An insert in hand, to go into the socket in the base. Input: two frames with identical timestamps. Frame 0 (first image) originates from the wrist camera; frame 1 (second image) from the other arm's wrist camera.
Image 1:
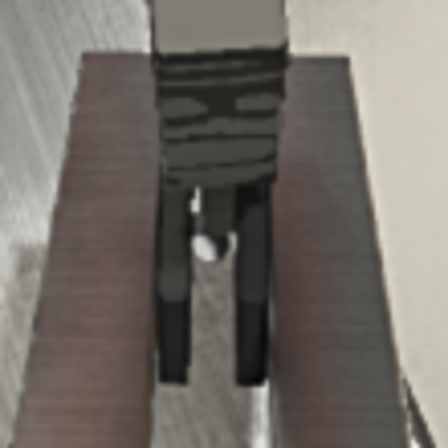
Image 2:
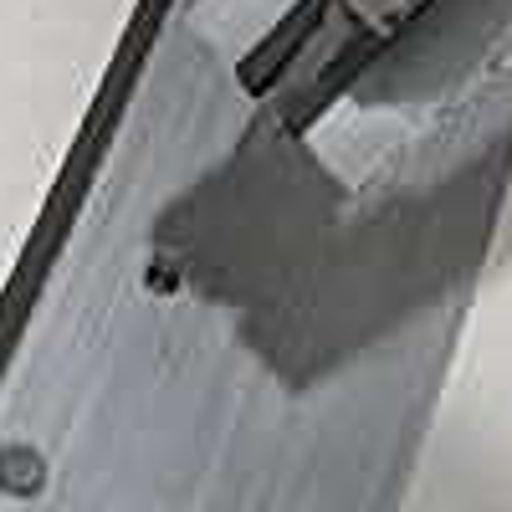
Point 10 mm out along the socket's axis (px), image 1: (204, 202)
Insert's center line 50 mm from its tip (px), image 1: (214, 36)
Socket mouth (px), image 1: (208, 234)
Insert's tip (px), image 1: (215, 197)

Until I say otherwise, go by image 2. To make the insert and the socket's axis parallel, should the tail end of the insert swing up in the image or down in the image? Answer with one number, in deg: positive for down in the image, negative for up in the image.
6

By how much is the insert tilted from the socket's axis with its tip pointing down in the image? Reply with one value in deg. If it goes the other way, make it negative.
6
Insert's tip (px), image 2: (249, 152)
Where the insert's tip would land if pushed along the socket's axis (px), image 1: (223, 275)

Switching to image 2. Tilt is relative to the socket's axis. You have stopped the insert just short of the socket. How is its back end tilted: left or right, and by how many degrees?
Right, 3°

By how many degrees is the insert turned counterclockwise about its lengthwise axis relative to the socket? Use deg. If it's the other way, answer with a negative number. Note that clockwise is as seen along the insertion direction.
-18

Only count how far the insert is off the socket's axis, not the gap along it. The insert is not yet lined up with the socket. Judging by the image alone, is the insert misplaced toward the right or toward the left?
Toward the right

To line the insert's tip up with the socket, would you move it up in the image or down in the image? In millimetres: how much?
Down, 3.9 mm

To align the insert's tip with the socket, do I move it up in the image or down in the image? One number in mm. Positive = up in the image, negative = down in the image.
-3.9

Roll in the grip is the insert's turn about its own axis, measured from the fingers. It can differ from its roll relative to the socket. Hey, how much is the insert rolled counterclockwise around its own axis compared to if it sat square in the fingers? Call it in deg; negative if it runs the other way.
5
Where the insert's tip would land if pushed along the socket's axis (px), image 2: (179, 240)
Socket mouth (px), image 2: (164, 273)
